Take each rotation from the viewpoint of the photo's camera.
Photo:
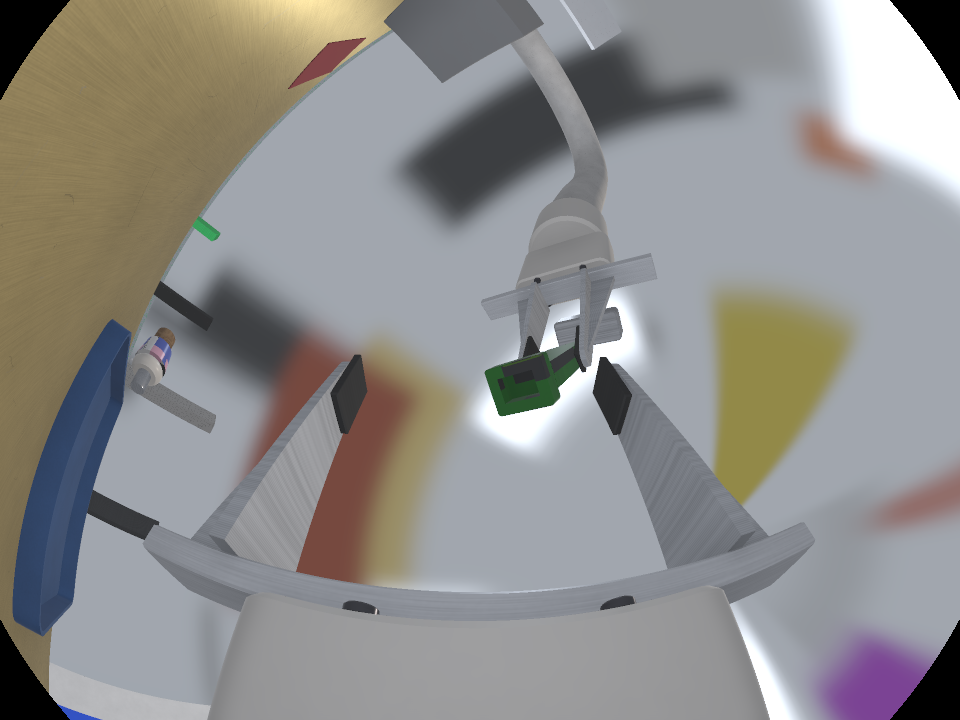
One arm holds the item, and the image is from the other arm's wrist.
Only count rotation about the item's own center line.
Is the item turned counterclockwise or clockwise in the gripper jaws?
counterclockwise

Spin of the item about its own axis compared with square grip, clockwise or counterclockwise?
counterclockwise

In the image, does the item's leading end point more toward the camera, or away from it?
toward
